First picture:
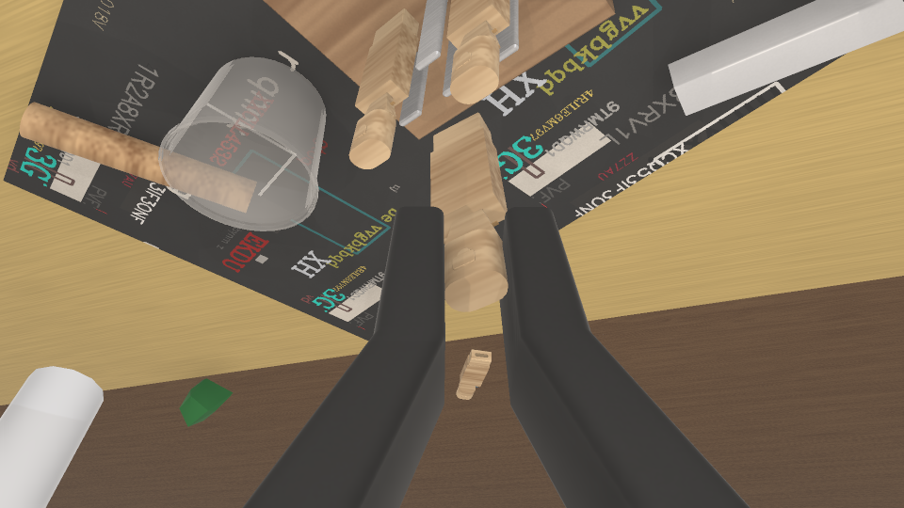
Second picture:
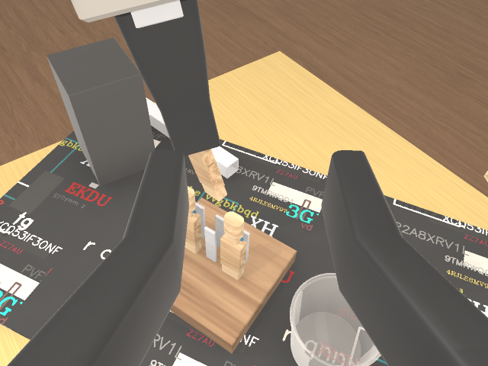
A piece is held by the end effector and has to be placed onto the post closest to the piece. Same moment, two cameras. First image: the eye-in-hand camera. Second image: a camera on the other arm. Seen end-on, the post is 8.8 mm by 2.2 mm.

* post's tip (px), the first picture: (454, 89)
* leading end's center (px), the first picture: (461, 134)
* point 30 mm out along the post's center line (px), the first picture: (447, 160)
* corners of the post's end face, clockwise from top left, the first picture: (443, 94), (463, 81), (465, 83), (446, 97)
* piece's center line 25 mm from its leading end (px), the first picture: (466, 184)
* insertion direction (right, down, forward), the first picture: [0.06, -0.79, 0.62]
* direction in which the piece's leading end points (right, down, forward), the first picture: [-0.03, -0.62, 0.78]
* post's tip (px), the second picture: (220, 217)
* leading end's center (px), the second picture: (216, 193)
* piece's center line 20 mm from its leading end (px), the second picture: (207, 171)
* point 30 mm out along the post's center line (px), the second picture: (220, 188)
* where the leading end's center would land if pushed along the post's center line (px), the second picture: (216, 214)
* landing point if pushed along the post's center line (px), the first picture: (465, 84)
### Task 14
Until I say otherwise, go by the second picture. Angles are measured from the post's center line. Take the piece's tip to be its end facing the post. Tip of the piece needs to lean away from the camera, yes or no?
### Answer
Yes
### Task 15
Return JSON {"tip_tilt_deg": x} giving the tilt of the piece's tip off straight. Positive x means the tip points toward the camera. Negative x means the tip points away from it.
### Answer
{"tip_tilt_deg": 2}
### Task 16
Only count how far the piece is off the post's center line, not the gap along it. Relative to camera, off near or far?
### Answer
Far
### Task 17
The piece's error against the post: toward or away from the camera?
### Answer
Away
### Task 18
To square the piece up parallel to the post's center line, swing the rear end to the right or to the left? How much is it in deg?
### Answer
right, 14°
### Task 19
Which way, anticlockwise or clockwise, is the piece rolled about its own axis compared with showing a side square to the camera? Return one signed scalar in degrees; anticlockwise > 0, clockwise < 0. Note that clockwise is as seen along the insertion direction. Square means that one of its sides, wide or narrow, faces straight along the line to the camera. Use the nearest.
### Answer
26
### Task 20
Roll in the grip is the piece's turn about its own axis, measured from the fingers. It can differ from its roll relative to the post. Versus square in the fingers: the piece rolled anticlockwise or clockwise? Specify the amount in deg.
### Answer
anticlockwise, 30°
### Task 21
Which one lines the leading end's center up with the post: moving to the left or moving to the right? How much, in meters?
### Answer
right, 0.003 m
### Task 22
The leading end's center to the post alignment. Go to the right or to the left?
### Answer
right
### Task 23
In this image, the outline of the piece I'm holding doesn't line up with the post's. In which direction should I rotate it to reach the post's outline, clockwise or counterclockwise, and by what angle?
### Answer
Counterclockwise, 11°.
